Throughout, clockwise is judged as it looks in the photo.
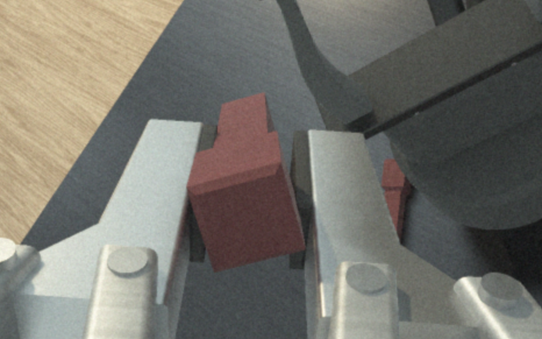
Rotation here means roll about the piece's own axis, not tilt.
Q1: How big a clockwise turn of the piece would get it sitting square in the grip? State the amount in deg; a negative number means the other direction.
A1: +19
